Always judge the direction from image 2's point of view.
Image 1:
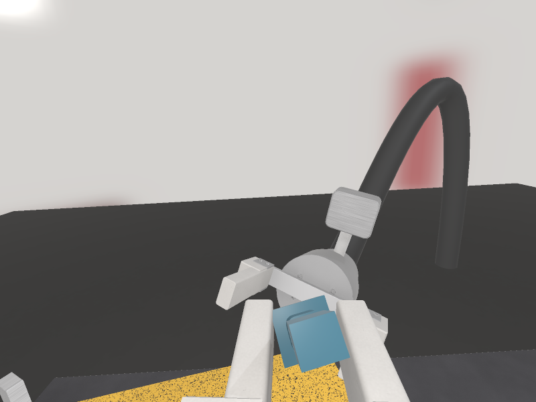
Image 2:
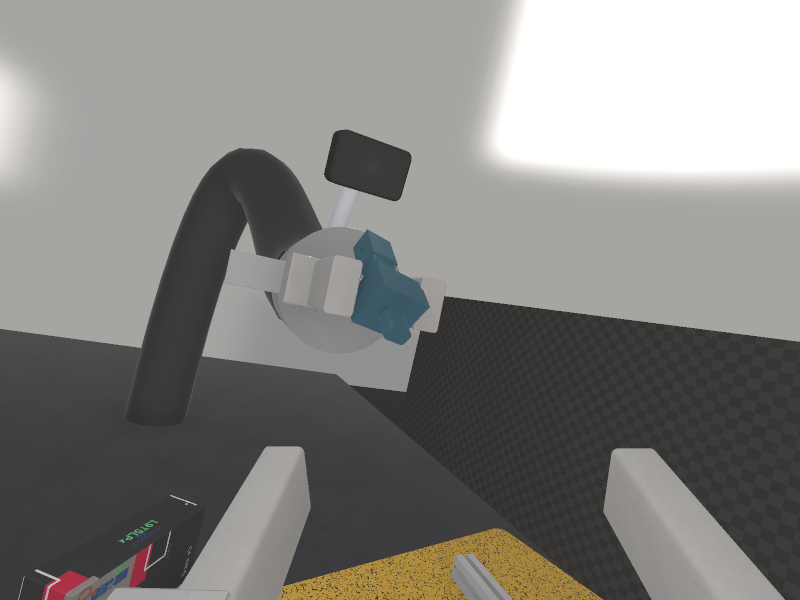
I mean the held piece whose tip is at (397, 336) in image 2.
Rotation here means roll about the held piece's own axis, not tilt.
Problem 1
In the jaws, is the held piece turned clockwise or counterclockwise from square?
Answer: clockwise
